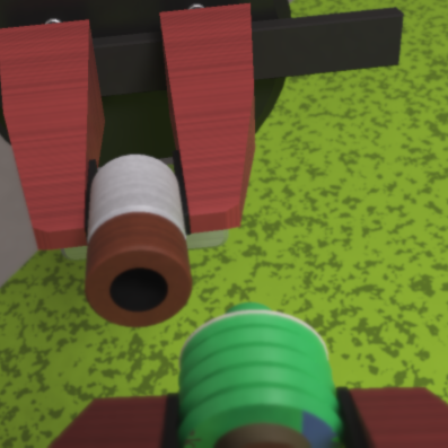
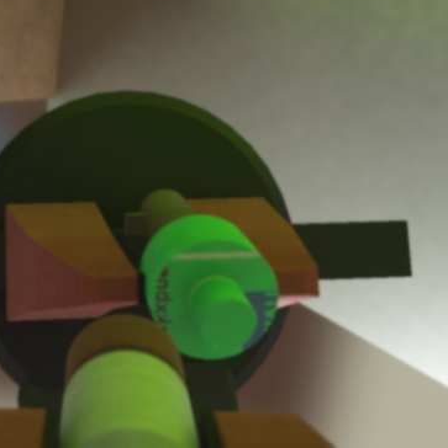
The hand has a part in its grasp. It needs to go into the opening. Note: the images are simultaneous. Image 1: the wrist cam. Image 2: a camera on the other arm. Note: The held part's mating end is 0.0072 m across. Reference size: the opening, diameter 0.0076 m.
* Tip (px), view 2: (229, 324)
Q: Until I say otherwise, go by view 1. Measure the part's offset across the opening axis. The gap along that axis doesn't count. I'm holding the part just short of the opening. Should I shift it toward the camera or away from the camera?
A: I should shift it toward the camera.
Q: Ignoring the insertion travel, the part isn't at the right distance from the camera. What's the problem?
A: It's too far from the camera.
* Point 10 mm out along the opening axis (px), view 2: (121, 326)
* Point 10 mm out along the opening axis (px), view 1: (141, 350)
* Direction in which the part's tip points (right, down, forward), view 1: [0.02, -0.51, 0.86]
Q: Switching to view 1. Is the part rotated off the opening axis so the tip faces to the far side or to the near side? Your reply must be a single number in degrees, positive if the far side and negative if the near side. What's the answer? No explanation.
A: 0
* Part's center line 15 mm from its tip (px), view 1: (259, 427)
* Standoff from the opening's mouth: 4.4 mm
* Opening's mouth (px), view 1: (139, 290)
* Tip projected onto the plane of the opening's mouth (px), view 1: (243, 297)
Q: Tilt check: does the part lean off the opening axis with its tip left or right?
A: Right
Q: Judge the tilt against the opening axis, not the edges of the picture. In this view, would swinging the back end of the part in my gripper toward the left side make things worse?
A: Yes
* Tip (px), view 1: (249, 322)
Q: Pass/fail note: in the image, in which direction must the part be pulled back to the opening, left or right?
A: Left
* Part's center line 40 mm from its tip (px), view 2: (167, 218)
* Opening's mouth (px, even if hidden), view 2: (123, 365)
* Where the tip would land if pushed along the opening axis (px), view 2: (235, 341)
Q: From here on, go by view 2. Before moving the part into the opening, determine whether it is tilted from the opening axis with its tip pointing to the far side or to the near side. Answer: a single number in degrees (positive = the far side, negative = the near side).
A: 2
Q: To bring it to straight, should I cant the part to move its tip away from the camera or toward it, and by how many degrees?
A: Tip toward the camera, 2°
